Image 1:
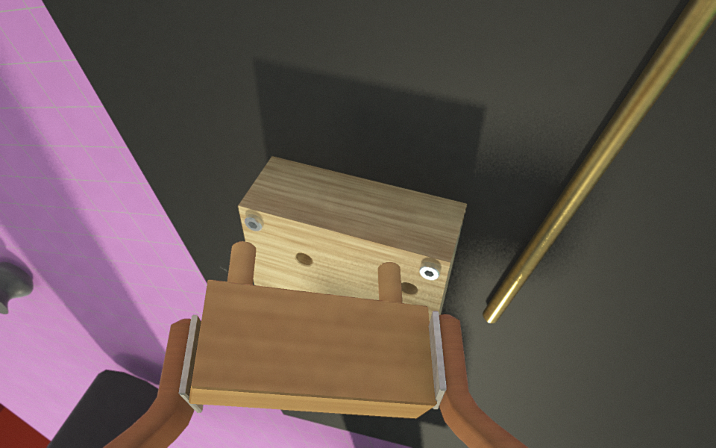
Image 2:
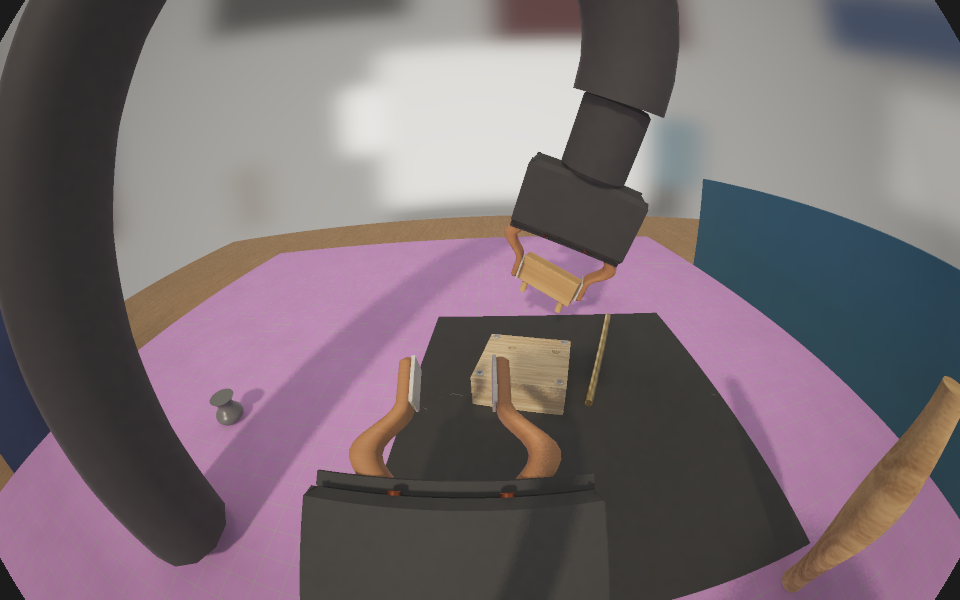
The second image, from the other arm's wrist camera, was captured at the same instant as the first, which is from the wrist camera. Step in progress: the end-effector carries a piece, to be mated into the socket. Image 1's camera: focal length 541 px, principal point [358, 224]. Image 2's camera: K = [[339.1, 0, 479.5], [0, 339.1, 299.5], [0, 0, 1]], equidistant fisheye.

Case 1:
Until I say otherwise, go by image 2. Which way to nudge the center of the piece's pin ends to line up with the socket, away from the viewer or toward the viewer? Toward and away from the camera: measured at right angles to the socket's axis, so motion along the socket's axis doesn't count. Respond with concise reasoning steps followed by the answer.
Image 2: leading end at [539, 300], socket at [534, 349]
Image 1: leading end at [319, 256], socket at [355, 274]
Let g be the gap along the axis, d the offset away from image 2's camera, and s the offset to the right in image 2
s ≈ 3.3 mm
In image 2 it looks 44.3 mm out along the axis: 0.84 g + 0.54 d = 44.3
In image 1 it looks -0.5 mm out along the axis: 0.82 g - 0.54 d - 0.19 s = -0.5
Solving: g = 26.8 mm, d = 40.4 mm
So: toward
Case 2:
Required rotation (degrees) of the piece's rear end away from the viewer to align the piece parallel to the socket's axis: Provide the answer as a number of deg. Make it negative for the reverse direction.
11
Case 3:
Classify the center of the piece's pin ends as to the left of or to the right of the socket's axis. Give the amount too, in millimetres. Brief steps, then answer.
Leading end at [539, 300], socket at [534, 349]
Gap along the axis ≈ 26.8 mm
Pushed straight in, it lands at [538, 326]
Its miss has a component of 3.7 px to the right
Scale that way ≈ 1.12 px/mm
Offset = 3.7 / 1.12 = 3.3 mm
So: 3.3 mm right
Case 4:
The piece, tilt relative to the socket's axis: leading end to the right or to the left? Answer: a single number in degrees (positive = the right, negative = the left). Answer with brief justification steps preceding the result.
Leading end at [539, 300]
30 mm back along its center line: [551, 274]
If it were straight, that would be at [540, 269]
The difference has a component of 10.8 px to the right
At about 1.15 px/mm, that's 10.8 / 1.15 = 9.4 mm
Its rear end leans asin(9.4 / 30) = 18° that way, so its leading end points to the left
So: -18
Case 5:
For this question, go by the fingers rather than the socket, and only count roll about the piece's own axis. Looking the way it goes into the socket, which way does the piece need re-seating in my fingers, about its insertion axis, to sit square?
Counterclockwise
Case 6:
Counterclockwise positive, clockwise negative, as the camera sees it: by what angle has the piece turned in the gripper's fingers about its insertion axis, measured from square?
-17°
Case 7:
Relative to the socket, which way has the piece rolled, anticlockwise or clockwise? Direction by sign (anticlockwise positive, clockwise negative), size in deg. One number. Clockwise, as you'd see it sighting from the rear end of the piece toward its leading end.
-17
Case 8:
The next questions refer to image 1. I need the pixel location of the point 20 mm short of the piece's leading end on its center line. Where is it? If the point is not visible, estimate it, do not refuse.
[316, 330]
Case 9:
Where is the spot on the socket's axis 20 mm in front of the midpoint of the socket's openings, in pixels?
[334, 321]
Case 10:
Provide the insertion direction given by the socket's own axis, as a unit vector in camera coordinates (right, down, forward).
[0.32, -0.70, 0.64]
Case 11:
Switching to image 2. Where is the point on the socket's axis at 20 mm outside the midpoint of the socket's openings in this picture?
[534, 328]
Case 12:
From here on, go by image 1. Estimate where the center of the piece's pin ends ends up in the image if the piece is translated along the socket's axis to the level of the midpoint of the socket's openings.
[353, 187]
